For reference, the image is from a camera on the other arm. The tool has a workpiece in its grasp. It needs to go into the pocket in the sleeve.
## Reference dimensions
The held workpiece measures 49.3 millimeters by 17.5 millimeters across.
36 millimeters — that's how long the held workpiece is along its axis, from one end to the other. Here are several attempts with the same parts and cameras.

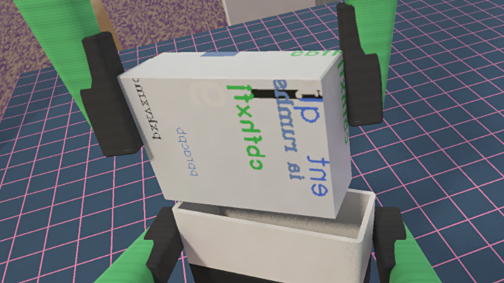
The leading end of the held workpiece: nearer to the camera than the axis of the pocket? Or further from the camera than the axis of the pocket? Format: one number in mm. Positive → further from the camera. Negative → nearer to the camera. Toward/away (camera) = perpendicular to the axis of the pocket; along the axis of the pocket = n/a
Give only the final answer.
2

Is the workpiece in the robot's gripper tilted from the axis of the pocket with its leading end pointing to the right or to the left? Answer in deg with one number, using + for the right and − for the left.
4

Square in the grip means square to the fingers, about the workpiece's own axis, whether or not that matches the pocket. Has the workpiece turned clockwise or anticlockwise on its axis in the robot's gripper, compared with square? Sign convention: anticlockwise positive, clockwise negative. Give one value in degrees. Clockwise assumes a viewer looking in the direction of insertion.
-21
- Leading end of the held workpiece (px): (258, 190)
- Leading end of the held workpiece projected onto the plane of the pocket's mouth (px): (259, 200)

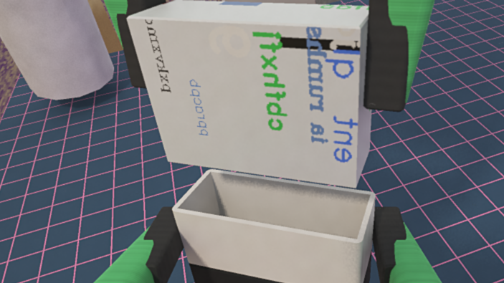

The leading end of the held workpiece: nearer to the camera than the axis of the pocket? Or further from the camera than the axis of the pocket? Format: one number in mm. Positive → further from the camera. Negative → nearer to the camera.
0

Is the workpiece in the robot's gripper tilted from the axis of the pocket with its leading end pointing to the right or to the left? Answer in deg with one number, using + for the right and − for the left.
0

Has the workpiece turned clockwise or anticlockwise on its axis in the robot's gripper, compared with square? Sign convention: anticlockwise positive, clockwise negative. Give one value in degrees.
0
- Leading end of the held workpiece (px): (269, 157)
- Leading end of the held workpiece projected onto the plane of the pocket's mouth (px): (275, 201)

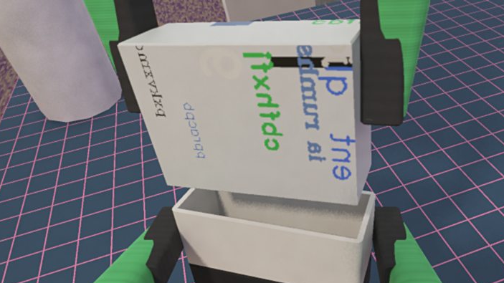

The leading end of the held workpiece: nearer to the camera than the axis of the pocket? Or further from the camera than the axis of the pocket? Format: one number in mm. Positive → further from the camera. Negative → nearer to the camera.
-4

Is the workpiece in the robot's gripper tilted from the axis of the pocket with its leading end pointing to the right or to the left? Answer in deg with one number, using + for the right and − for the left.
3

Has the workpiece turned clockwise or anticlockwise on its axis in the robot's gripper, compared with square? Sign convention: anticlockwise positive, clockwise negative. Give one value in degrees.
0
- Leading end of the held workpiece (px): (269, 175)
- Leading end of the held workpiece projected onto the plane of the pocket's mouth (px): (274, 211)

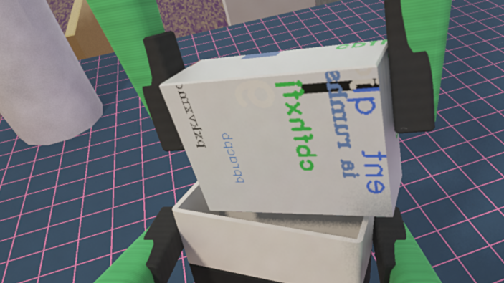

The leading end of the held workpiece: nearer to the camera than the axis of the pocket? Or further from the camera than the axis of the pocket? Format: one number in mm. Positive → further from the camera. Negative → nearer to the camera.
-5

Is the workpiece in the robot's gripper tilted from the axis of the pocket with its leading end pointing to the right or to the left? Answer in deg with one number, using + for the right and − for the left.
8

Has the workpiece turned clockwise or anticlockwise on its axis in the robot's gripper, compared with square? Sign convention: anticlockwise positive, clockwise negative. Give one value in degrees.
-6
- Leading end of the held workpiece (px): (305, 194)
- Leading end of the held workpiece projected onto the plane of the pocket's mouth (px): (305, 208)

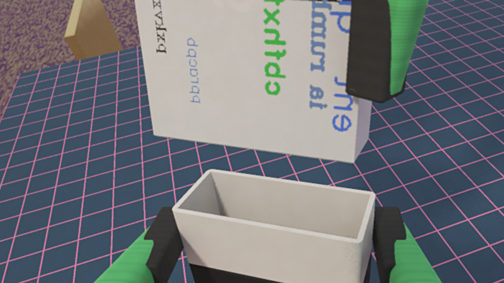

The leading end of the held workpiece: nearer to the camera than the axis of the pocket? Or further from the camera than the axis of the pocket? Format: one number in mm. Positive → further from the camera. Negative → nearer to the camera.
-2

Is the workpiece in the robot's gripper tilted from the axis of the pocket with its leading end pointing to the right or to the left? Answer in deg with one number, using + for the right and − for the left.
-5

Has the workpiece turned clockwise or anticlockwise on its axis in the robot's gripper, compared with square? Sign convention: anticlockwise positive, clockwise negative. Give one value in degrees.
21
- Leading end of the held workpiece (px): (263, 138)
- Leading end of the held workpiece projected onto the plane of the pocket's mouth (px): (271, 206)

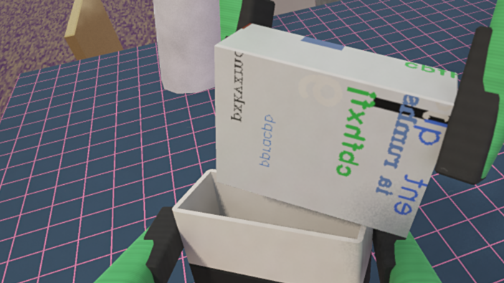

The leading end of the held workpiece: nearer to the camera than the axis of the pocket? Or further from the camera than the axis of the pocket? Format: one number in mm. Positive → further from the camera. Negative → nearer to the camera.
-5

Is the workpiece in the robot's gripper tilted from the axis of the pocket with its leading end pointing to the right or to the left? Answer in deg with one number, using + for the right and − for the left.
-10

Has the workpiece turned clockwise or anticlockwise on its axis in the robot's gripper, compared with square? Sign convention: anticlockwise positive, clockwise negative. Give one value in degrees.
21
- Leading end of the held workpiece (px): (317, 189)
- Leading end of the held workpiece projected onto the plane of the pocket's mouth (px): (318, 208)
